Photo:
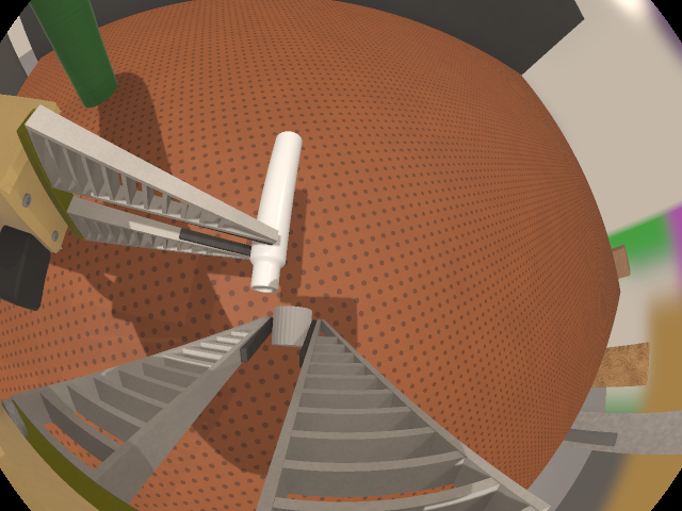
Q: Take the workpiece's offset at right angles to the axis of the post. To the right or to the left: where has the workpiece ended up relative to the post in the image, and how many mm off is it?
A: To the right, 13.6 mm
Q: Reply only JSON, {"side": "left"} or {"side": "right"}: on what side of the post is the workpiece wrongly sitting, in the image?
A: {"side": "right"}
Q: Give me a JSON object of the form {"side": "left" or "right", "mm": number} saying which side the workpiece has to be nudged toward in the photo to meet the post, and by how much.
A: {"side": "left", "mm": 13.6}
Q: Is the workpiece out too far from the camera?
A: Yes
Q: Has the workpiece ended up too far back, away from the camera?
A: Yes
